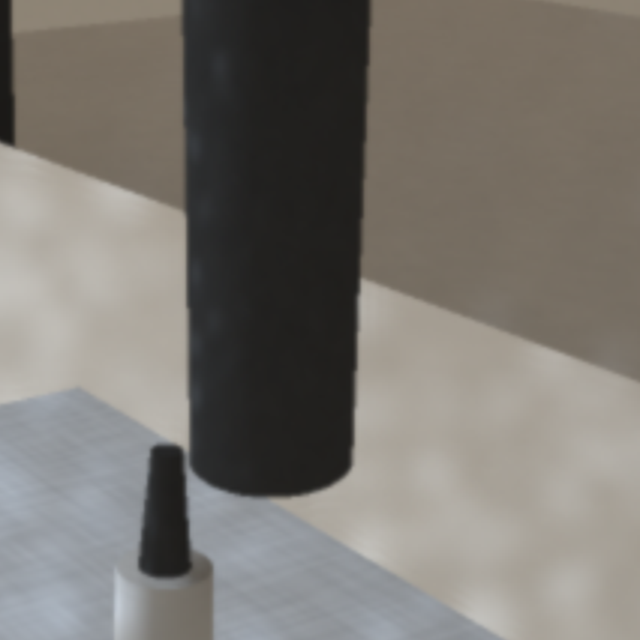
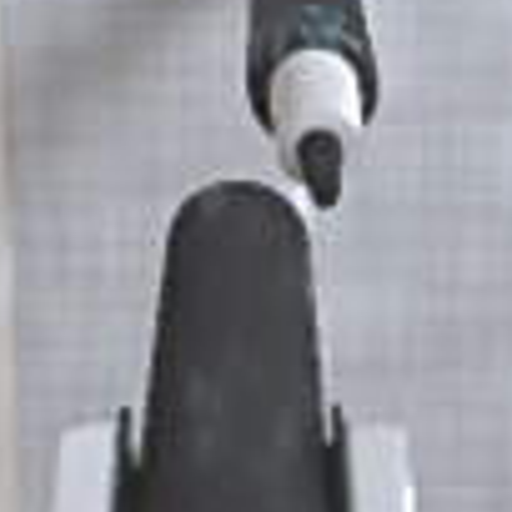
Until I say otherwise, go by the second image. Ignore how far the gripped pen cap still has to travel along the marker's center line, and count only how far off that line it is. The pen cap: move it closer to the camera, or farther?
Closer

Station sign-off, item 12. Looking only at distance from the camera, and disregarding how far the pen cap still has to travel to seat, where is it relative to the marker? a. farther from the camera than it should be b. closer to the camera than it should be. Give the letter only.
a

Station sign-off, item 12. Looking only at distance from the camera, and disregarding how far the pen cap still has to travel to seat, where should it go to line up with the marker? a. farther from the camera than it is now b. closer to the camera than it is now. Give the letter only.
b

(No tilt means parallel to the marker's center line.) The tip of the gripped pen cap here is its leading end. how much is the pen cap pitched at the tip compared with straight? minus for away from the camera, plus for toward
-3°

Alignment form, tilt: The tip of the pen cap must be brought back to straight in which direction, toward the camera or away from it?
The tip must be brought back 3° toward the camera.

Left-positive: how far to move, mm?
-6.9 mm

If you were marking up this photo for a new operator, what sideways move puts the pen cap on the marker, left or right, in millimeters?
Right, 6.9 mm
